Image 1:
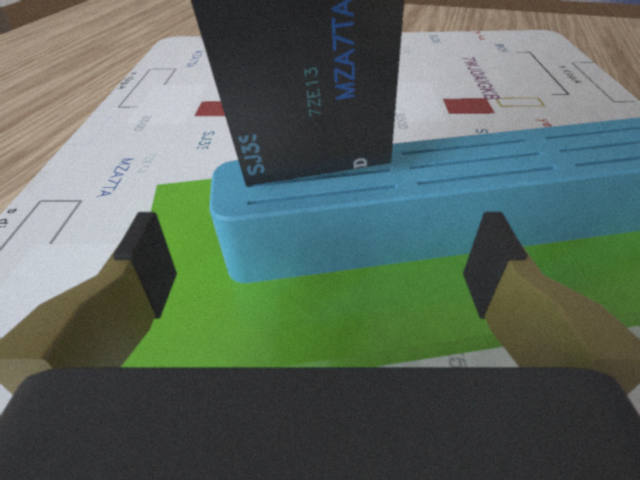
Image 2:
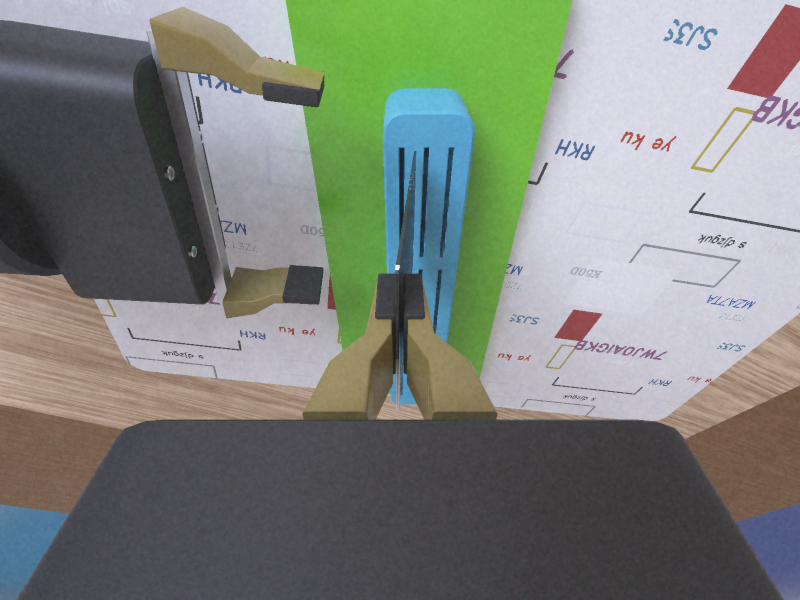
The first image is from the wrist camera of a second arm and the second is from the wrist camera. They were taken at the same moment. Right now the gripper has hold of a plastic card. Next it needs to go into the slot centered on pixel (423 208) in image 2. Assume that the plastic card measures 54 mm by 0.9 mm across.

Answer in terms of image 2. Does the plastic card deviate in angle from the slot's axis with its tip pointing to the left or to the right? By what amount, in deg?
right, 4 deg

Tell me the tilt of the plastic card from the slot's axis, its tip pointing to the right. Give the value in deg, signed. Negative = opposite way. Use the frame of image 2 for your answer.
+4

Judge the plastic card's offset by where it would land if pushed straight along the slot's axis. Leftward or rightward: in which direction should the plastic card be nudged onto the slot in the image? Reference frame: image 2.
Rightward

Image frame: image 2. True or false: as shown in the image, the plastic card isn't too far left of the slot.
False

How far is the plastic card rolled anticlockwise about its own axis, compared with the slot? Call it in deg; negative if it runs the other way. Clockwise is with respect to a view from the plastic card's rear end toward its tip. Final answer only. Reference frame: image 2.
0

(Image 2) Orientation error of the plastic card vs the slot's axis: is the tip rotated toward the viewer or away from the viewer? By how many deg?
away, 4 deg

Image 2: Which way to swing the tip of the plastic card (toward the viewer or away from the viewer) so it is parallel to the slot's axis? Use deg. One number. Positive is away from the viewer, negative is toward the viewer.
-4

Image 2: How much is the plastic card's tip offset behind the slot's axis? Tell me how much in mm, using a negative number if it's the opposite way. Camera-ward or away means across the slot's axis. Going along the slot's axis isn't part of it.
-1.2

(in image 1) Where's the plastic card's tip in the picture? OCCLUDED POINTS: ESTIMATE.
(319, 174)

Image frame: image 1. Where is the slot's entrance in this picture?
(319, 177)

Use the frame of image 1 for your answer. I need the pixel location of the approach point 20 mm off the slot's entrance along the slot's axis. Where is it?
(317, 130)

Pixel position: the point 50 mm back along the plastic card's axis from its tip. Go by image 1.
(304, 32)

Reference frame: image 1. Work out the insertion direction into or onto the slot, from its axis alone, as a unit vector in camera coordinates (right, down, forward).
[0.03, 0.70, 0.71]

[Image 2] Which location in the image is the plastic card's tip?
(413, 212)

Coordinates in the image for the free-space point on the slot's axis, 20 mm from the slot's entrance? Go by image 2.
(426, 231)

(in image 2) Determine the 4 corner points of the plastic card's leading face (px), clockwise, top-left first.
(414, 154), (416, 154), (413, 260), (411, 260)

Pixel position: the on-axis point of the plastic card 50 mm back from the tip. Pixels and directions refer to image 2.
(406, 276)

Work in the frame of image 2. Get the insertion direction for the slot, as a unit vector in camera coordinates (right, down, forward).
[0.00, -0.67, 0.74]

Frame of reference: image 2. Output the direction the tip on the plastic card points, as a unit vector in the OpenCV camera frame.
[0.08, -0.63, 0.78]

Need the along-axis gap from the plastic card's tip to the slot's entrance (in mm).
5.0 mm

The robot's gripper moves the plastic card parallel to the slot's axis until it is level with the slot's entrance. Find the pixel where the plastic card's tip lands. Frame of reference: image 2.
(413, 207)

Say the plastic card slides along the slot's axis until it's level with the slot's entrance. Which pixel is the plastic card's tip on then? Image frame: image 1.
(319, 185)

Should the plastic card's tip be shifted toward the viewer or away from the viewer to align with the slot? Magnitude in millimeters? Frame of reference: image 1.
away, 5.0 mm

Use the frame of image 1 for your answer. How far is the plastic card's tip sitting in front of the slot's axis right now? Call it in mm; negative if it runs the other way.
+5.0
